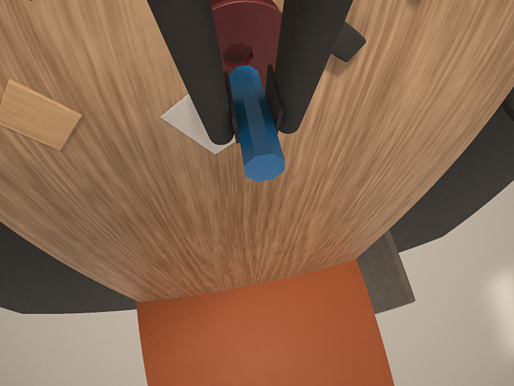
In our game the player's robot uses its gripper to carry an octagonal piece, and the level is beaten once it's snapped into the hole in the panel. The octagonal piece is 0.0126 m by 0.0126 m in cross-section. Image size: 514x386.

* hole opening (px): [238, 56]
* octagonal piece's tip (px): [244, 77]
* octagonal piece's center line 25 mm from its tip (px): [251, 111]
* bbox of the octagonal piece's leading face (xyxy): [229, 65, 258, 89]
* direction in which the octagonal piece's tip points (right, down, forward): [-0.15, -0.82, 0.56]
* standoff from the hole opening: 18 mm
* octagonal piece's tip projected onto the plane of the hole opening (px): [237, 58]
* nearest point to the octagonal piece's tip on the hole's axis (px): [244, 75]
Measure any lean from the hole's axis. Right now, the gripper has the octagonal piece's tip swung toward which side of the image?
Right
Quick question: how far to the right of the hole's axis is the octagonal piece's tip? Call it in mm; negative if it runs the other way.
-1
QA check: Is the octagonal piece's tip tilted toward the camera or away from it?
The tip is tilted 4° away from the camera.
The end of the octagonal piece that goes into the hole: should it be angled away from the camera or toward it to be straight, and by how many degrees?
Toward the camera, 4°
